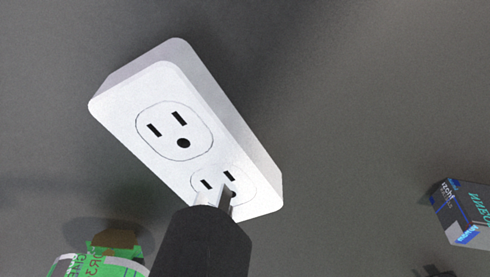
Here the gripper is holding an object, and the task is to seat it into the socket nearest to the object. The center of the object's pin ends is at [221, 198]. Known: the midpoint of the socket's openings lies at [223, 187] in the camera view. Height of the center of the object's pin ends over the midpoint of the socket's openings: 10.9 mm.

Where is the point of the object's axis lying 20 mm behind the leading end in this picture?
[210, 239]
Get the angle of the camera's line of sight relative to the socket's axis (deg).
50°
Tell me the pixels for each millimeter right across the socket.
2.1
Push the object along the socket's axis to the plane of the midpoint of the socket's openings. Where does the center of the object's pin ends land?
[224, 179]
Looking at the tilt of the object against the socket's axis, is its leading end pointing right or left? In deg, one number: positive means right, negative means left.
6
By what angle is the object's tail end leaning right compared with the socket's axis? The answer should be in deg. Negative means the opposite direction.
-6
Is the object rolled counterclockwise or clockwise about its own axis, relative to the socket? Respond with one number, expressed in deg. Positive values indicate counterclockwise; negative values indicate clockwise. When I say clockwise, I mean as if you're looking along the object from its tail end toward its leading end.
1
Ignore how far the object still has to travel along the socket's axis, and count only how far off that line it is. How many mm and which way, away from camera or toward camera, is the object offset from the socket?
4.9 mm toward the camera.
